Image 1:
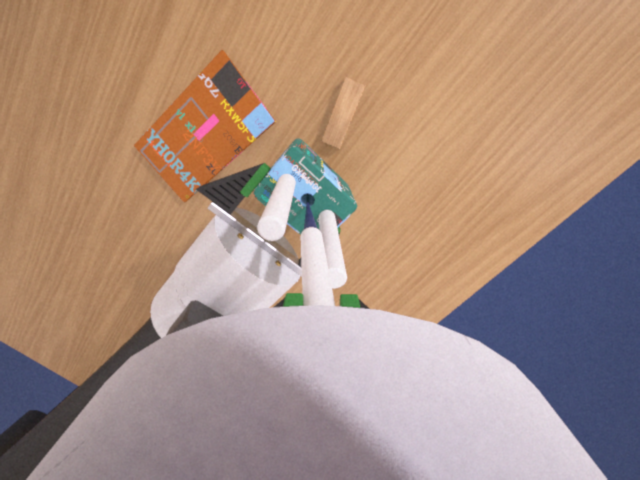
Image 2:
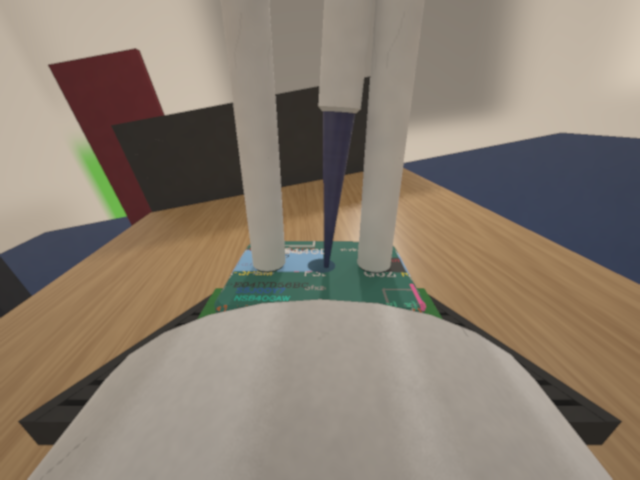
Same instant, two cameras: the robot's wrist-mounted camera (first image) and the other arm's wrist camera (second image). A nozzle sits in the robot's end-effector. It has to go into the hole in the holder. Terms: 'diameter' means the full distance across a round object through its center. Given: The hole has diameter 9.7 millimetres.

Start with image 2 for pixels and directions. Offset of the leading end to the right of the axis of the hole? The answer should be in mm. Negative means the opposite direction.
1.6
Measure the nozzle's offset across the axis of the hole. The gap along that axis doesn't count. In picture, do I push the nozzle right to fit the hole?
No
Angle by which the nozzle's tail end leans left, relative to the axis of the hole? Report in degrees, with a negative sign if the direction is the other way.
-4
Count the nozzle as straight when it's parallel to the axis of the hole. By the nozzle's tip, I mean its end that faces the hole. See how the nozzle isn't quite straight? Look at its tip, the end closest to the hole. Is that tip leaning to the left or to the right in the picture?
Left
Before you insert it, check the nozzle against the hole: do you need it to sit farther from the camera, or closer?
Farther
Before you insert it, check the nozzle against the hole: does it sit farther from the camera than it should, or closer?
Closer
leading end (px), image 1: [307, 203]
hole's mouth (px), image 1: [307, 200]
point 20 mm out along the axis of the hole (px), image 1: [306, 210]
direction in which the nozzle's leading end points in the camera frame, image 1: [-0.08, -0.47, 0.88]
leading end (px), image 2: [326, 266]
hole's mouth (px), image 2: [321, 265]
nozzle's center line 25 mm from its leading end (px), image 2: [332, 194]
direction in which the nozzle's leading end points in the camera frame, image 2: [-0.06, 0.91, 0.41]
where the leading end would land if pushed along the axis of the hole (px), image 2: [326, 268]
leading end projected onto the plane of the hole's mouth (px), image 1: [307, 203]
